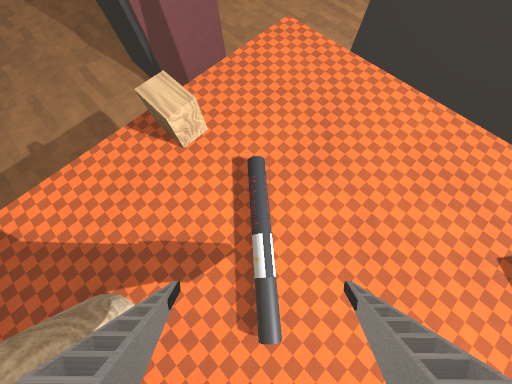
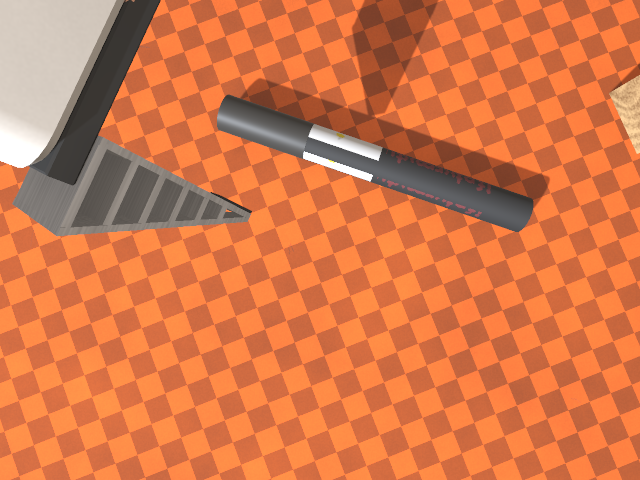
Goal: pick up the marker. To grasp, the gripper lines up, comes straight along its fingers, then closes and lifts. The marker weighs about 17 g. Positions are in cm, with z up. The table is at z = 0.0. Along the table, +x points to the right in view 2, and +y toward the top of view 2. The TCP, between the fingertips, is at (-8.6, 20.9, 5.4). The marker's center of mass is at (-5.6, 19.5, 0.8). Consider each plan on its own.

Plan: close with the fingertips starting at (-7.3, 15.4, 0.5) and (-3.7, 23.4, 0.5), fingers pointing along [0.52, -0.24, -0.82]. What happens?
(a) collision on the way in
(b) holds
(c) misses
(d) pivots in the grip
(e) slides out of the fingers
b

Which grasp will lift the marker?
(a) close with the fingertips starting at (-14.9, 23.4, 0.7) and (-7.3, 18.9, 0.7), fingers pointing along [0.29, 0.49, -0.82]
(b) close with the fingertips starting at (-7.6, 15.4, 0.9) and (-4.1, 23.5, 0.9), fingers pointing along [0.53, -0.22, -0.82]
(b)

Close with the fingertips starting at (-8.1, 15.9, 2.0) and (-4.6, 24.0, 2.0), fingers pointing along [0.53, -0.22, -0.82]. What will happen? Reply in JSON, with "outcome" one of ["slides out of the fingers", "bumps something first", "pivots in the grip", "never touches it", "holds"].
{"outcome": "never touches it"}

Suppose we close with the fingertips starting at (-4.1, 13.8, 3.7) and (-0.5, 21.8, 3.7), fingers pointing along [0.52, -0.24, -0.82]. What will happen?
The fingers miss it, and close on air.
